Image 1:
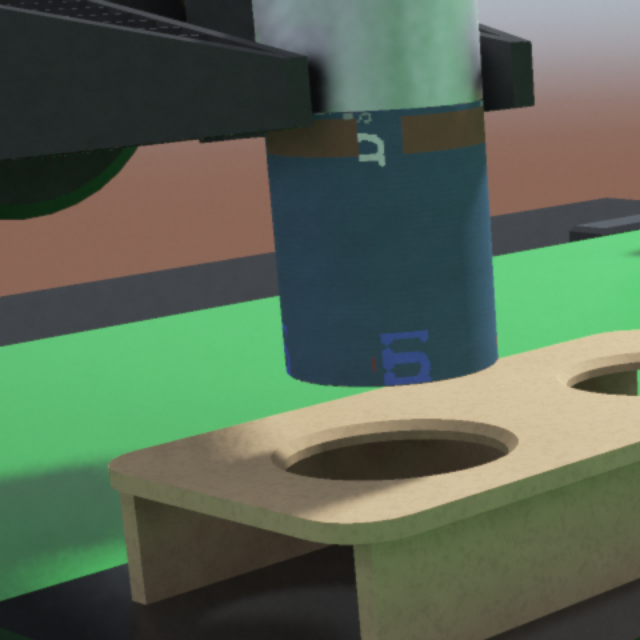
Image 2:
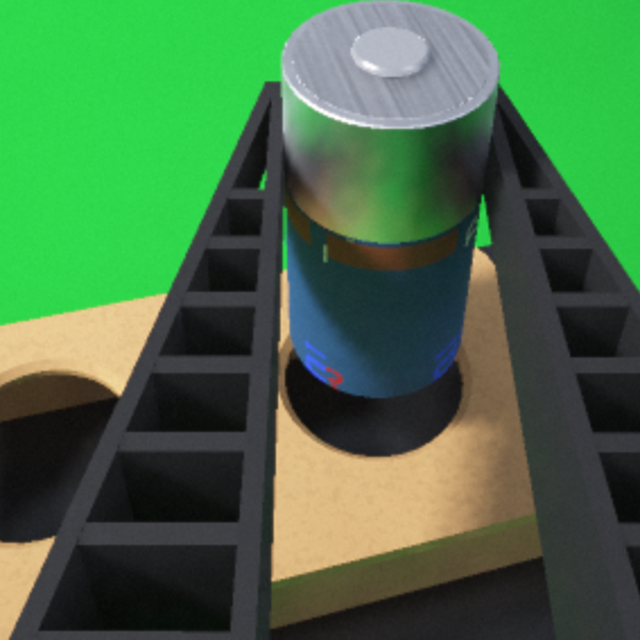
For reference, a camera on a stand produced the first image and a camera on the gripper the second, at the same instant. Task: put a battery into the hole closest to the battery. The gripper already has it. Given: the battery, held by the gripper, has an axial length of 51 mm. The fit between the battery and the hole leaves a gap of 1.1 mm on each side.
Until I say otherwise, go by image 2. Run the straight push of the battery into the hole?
Yes. It's lined up and straight, so push it straight in.
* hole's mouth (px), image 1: (395, 447)
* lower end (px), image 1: (393, 366)
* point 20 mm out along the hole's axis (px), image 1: (383, 288)
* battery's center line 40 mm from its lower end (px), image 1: (367, 31)
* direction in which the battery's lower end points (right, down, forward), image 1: [0.04, 0.96, 0.28]
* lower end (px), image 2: (375, 324)
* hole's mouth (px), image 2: (373, 371)
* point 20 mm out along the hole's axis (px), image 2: (378, 287)
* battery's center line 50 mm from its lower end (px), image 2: (390, 56)
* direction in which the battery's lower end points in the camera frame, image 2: [0.00, 0.79, 0.62]
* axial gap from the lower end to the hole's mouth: 10 mm
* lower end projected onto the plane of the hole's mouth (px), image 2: (372, 367)
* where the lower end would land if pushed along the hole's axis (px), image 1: (399, 448)
